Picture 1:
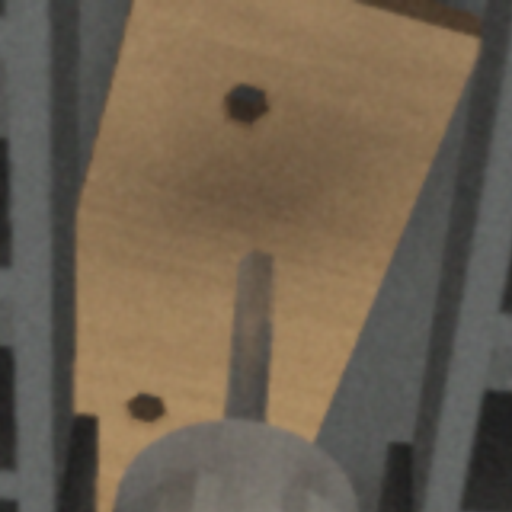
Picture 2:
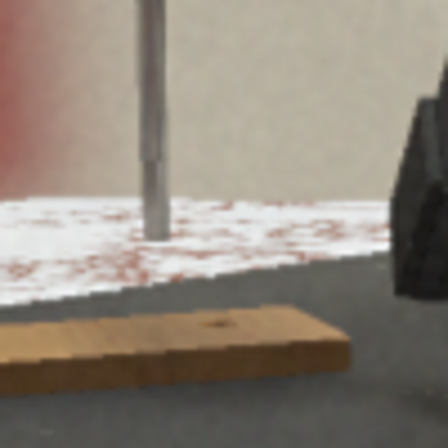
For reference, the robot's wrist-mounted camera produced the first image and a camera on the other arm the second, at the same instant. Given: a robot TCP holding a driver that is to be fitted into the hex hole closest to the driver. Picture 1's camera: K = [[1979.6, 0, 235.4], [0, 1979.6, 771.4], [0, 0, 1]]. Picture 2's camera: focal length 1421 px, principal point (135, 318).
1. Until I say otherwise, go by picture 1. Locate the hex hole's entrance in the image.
(246, 106)
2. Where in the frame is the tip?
(258, 265)
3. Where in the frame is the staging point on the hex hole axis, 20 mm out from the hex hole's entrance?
(237, 237)
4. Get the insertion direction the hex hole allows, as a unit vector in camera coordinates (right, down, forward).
[0.04, -0.77, 0.64]
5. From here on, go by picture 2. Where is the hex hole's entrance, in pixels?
(217, 323)
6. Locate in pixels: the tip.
(156, 241)
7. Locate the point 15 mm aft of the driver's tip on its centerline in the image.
(153, 120)
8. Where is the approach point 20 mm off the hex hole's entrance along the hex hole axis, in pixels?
(211, 170)
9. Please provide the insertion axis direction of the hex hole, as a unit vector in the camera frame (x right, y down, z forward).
[0.05, 0.99, 0.14]
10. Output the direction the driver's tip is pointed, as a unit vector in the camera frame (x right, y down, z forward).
[0.03, 0.99, 0.11]
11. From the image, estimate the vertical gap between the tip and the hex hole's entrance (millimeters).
12 mm
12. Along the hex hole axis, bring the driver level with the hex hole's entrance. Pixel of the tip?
(161, 332)
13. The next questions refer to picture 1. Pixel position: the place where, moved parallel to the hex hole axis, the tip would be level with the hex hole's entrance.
(262, 190)
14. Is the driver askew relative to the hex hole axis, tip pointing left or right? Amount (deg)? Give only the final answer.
Right, 1°
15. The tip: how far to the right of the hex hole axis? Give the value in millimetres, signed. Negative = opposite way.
2
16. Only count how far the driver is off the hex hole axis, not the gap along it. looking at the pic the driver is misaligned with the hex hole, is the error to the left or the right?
to the right
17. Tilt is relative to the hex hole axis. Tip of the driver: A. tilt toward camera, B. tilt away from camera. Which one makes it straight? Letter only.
A
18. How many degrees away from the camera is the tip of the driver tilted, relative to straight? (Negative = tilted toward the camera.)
2°
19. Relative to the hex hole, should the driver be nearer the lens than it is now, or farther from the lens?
Nearer
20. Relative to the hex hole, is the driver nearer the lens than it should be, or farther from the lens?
Farther
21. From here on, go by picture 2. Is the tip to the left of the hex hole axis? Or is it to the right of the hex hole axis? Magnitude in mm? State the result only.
Left, 7 mm
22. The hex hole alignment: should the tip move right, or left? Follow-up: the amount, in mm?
Right, 7 mm
